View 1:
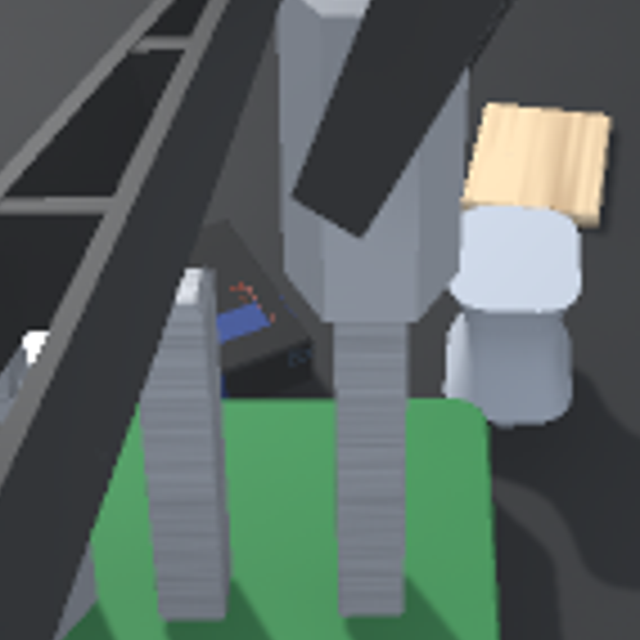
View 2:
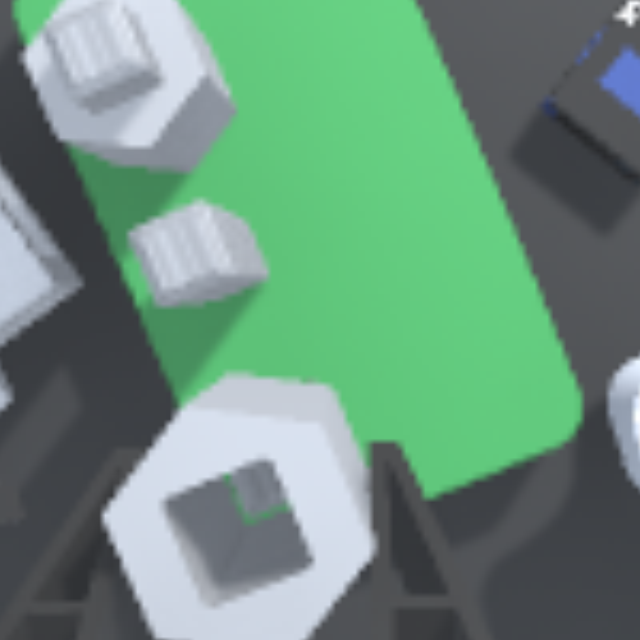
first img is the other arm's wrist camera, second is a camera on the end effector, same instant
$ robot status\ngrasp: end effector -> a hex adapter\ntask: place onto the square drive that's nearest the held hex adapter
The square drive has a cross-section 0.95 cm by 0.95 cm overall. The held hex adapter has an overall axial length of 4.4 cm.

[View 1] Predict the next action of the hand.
It's lined up and straight, so slide it straight on.
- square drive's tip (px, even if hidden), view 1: (371, 284)
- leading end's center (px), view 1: (372, 273)
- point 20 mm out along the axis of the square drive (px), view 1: (371, 159)
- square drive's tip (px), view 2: (269, 466)
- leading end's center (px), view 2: (269, 467)
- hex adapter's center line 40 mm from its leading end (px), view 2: (241, 525)
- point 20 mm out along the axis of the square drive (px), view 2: (255, 489)
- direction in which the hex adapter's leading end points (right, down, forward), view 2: [0.09, -0.15, 0.99]
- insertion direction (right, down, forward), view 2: [0.10, -0.14, 0.98]
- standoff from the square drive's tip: 1.8 mm
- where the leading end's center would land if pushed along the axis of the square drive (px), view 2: (270, 466)
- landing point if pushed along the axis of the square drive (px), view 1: (372, 284)
